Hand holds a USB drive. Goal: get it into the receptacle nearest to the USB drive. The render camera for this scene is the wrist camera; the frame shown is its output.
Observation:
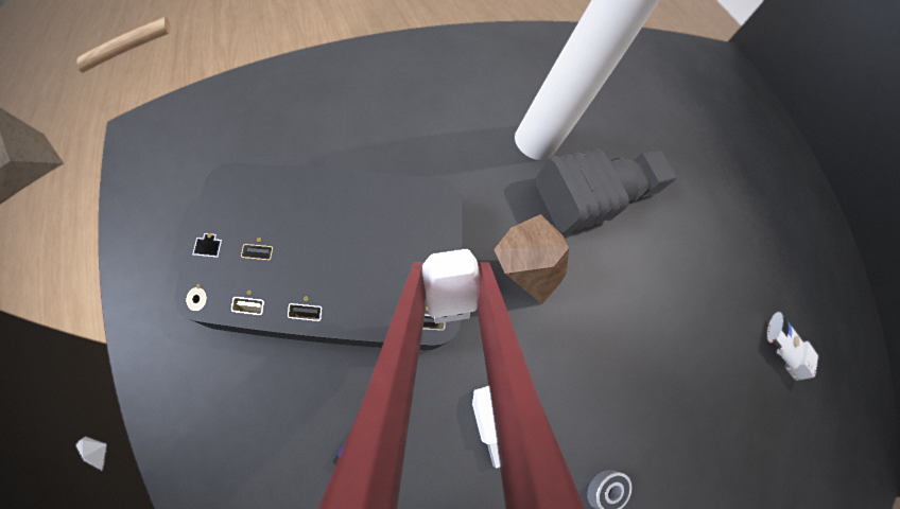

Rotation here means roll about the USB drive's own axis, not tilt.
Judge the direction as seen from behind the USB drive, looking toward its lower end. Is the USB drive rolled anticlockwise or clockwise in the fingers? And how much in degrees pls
10° anticlockwise

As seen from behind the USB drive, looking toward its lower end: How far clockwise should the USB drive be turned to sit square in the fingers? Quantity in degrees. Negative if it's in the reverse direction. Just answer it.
10

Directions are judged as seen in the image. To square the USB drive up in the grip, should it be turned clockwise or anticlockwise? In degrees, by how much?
10° clockwise

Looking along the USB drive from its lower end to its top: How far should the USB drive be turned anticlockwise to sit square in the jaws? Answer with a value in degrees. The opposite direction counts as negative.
10
